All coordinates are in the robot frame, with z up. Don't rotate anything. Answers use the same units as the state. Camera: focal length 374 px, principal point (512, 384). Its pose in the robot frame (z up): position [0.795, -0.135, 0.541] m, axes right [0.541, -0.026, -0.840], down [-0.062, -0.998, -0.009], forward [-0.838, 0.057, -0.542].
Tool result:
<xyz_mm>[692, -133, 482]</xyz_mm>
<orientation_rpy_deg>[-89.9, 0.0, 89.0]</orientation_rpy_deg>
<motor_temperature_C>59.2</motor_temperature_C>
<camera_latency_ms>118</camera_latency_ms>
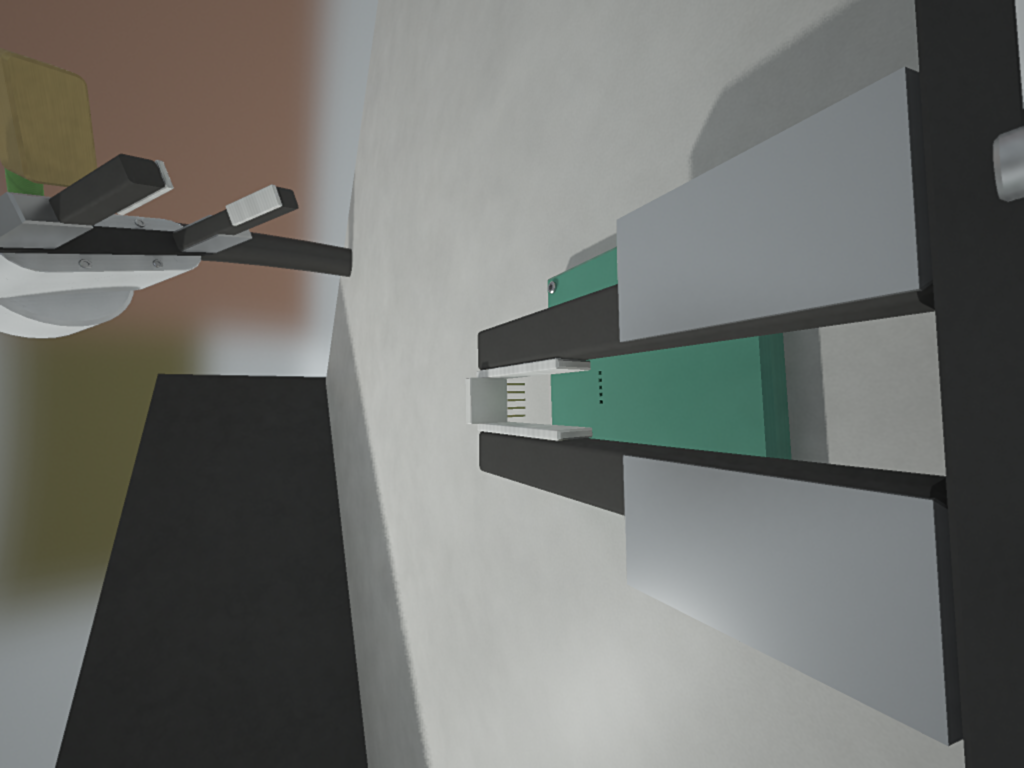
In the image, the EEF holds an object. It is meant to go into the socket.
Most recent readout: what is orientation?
[-89.9, 0.0, 89.0]
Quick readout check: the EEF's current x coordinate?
692 mm
